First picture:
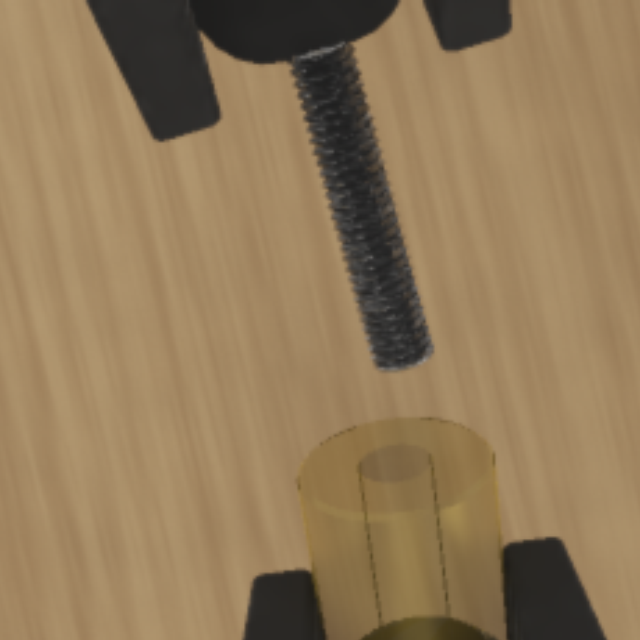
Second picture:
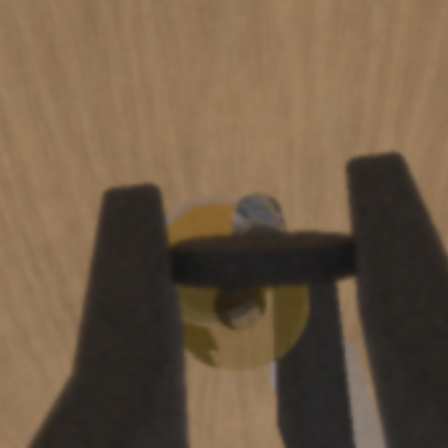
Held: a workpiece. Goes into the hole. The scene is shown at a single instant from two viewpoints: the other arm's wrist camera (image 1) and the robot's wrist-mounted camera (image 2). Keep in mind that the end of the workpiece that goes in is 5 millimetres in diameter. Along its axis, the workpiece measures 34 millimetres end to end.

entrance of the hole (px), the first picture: (395,463)
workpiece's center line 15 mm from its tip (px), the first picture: (351,168)
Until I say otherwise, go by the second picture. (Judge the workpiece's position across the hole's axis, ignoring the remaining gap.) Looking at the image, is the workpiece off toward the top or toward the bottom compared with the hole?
It's off toward the top of the image.
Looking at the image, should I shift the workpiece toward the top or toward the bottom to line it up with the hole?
Shift it toward the bottom of the image.
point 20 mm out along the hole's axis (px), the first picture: (361,198)
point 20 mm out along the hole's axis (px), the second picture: (272,360)
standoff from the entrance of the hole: 3.2 mm
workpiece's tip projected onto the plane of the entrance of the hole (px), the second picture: (252,210)
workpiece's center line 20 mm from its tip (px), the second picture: (261,243)
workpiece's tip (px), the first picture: (404,359)
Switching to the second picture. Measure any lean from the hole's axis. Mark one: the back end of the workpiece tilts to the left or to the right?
left
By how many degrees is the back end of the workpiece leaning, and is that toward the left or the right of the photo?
8.4°, toward the left.
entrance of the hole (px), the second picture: (239,305)
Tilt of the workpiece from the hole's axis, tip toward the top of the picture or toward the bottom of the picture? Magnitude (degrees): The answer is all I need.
4.9° down
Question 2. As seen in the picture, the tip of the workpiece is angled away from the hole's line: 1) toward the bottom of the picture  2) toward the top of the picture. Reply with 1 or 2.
1
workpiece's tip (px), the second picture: (257,216)
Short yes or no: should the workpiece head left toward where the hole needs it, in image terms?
Yes
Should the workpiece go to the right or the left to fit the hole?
It should go to the left.
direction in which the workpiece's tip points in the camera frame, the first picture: [0.26, 0.81, 0.53]
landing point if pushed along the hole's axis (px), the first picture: (408,397)
